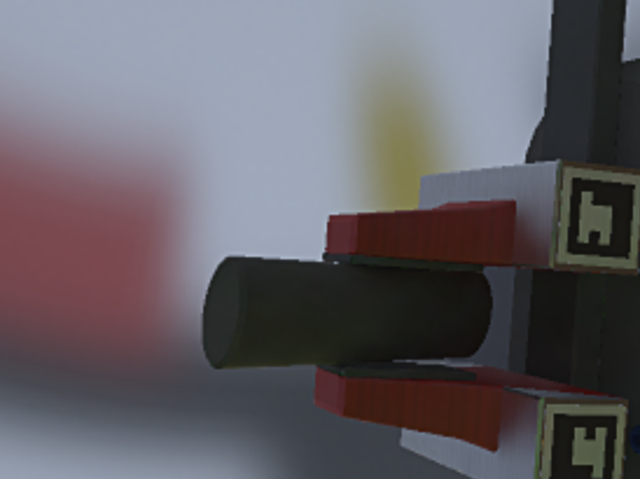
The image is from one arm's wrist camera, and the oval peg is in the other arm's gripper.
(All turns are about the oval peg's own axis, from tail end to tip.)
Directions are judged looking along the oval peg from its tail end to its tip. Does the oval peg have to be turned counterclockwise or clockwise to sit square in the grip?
clockwise
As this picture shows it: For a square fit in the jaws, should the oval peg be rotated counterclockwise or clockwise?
counterclockwise
